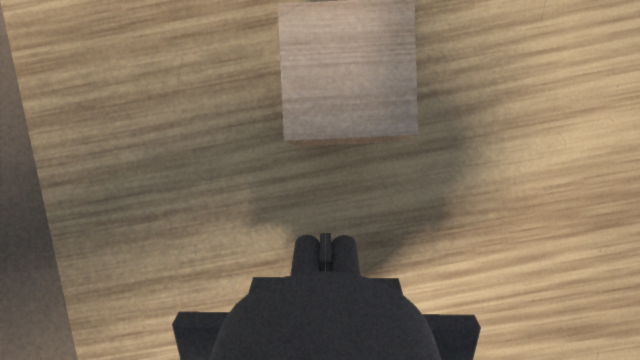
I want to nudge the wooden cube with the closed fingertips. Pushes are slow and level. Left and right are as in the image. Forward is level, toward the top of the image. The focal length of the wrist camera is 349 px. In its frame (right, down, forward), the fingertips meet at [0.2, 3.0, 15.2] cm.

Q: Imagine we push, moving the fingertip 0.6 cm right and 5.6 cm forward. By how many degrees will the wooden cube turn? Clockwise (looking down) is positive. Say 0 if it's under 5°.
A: 0

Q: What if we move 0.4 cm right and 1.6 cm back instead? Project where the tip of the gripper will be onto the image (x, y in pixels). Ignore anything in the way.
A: [333, 285]

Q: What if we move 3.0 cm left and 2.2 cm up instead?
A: [244, 264]
